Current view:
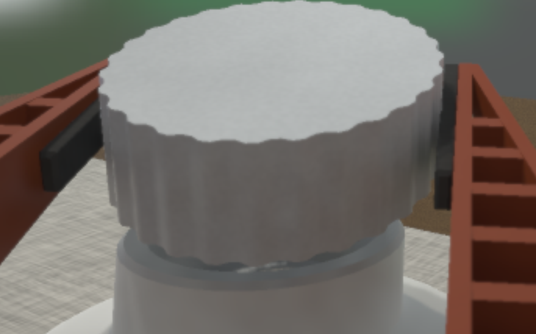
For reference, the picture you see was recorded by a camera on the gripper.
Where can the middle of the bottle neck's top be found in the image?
(268, 226)
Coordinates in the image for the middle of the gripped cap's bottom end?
(283, 156)
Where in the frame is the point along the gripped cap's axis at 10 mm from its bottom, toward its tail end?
(281, 89)
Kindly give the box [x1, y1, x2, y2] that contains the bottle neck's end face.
[124, 188, 399, 281]
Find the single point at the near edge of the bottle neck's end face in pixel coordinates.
(264, 280)
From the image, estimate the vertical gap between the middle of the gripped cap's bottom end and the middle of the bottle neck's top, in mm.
9.6
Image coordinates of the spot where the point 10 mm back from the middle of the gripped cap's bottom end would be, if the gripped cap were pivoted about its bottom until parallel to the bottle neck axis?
(286, 81)
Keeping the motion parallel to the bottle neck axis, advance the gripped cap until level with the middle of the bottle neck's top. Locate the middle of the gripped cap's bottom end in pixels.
(279, 229)
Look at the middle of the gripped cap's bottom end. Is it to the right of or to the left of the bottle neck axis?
right
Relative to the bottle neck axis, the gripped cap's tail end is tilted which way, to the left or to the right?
left
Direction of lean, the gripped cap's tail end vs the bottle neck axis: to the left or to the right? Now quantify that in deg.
3.5° left
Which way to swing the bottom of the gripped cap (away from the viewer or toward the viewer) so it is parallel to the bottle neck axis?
toward
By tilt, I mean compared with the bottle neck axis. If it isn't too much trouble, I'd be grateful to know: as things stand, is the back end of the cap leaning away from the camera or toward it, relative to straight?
Toward
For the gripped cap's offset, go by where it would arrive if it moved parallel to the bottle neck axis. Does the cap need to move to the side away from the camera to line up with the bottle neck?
Yes
